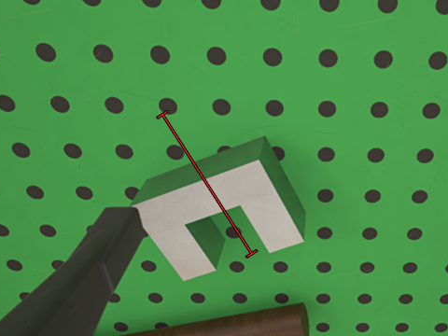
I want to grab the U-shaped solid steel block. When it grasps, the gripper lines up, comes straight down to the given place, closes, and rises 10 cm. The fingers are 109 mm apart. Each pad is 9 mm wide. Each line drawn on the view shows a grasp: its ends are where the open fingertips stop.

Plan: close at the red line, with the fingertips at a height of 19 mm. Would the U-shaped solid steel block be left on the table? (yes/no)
no
